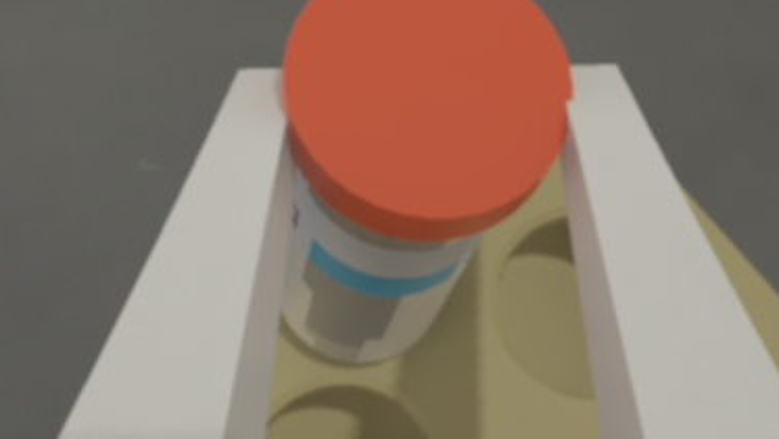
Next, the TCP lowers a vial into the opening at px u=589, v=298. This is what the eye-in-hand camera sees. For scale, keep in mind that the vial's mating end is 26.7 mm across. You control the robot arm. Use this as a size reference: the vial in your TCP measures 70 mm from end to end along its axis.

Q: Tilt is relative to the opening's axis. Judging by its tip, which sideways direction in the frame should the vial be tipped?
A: Right
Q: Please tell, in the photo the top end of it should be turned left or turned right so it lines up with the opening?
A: left
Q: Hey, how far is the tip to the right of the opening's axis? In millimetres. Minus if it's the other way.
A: -36.6
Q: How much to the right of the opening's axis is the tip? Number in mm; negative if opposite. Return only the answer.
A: -36.6
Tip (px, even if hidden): (358, 277)
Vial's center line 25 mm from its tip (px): (378, 222)
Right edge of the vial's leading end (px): (433, 289)
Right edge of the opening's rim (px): (682, 308)
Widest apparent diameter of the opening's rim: 189 px
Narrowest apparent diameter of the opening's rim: 174 px
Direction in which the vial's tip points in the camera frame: [-0.13, 0.51, 0.85]
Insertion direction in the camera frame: [0.04, 0.53, 0.85]
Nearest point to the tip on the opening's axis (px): (593, 285)
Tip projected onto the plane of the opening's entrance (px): (360, 291)
